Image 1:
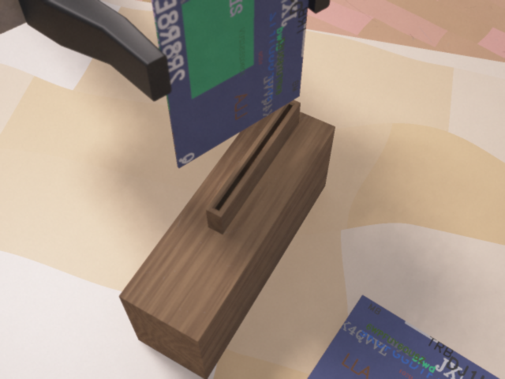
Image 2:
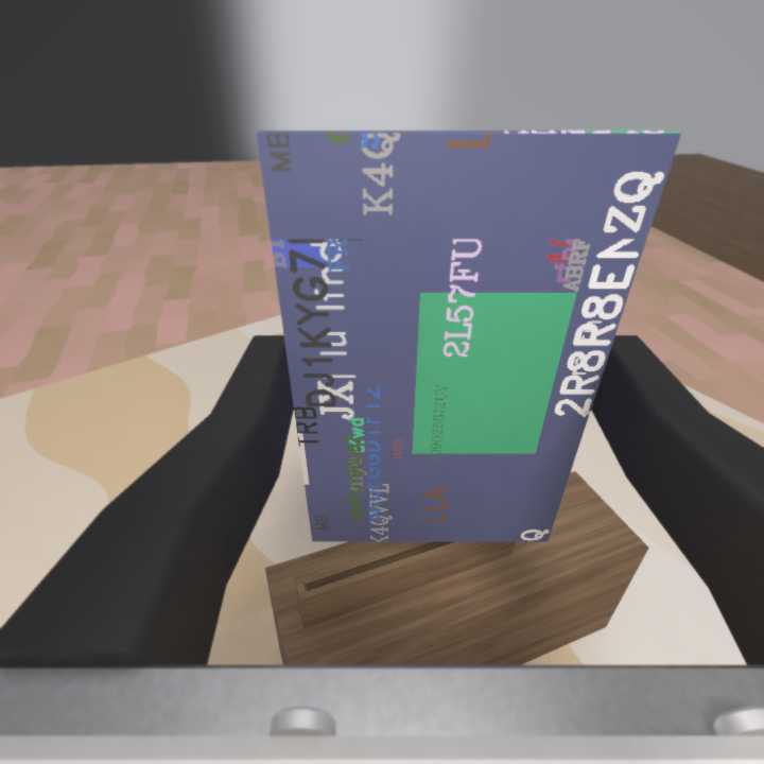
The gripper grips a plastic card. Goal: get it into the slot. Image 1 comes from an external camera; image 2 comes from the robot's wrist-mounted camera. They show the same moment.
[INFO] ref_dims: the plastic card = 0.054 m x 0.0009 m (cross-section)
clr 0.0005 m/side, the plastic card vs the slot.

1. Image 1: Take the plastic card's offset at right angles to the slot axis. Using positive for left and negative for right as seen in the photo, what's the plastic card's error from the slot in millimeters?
+5.2 mm
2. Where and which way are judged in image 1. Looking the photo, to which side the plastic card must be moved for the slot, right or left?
Right
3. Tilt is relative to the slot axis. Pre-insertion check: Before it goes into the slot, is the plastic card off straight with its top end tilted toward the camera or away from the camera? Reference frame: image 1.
Its top end is tilted 2° away from the camera.
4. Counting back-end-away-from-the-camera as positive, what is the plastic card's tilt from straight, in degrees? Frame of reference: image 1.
2 degrees
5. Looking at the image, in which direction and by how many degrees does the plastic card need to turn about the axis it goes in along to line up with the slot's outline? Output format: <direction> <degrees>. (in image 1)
counterclockwise 22
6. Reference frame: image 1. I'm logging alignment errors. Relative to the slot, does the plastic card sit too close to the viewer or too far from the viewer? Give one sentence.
It sits too far from the viewer.
